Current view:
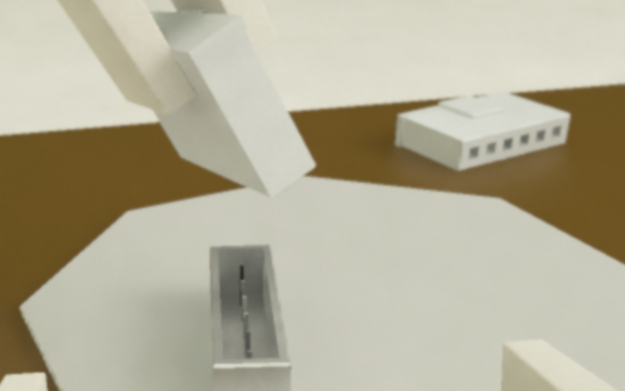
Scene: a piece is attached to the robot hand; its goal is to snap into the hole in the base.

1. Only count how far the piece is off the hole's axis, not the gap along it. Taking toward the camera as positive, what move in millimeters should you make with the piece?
6 mm
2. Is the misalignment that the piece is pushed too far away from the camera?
Yes
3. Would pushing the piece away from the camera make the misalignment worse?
Yes
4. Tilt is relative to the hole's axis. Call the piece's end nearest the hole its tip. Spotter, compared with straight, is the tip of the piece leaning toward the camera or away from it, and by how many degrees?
Away from the camera, 3°
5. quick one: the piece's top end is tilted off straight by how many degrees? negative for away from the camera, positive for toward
+3°
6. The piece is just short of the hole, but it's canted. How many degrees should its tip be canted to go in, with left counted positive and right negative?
+27°
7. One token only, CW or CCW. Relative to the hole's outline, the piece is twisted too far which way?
CCW
